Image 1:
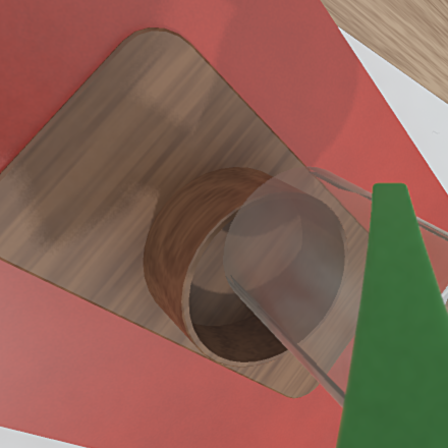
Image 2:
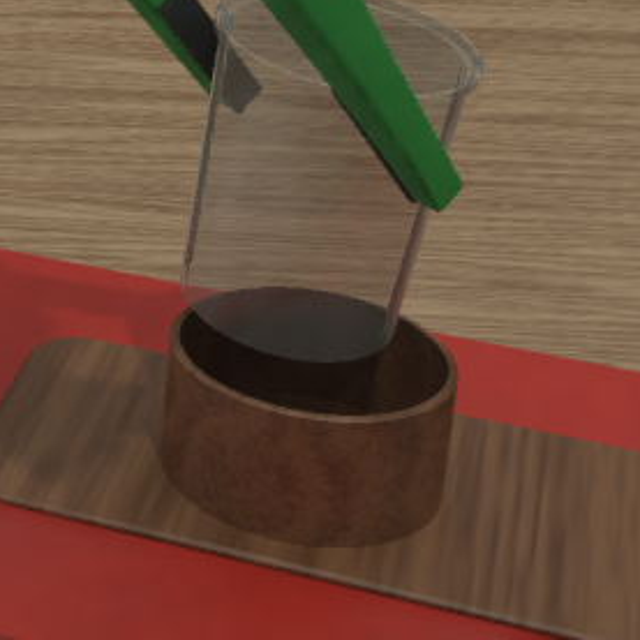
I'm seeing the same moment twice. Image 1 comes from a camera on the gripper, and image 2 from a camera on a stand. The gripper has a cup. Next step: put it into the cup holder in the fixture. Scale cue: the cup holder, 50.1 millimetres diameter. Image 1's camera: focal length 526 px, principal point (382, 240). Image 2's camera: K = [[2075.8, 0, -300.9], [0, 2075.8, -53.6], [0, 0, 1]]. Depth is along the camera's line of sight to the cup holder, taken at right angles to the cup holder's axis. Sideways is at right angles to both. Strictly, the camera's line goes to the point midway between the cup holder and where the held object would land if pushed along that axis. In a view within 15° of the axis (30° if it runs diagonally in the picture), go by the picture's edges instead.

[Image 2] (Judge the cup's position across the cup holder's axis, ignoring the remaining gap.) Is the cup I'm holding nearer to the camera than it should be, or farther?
It's farther than it should be.
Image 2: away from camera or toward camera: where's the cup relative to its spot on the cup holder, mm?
away from camera, 13.2 mm
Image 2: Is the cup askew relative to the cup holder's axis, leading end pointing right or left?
Left
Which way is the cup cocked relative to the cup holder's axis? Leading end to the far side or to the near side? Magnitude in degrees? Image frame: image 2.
Far side, 4 deg
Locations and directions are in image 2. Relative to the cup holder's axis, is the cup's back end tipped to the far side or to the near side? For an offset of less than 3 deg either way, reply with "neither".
Near side
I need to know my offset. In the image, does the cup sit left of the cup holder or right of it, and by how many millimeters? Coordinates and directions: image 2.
Left of it, 5.8 mm
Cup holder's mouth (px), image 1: (275, 282)
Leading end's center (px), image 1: (292, 238)
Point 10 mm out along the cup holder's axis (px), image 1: (295, 297)
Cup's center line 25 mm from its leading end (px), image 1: (352, 283)
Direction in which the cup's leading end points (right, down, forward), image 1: [-0.68, -0.44, 0.58]
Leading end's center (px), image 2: (285, 301)
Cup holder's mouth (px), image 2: (311, 349)
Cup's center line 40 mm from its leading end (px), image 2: (327, 123)
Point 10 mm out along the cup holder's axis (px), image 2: (317, 302)
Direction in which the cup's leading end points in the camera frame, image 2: [-0.09, 0.92, 0.39]
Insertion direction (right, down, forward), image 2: [-0.01, 0.95, 0.30]
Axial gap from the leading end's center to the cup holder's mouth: 2.8 mm
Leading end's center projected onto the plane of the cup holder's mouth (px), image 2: (284, 314)
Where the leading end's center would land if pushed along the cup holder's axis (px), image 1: (287, 235)
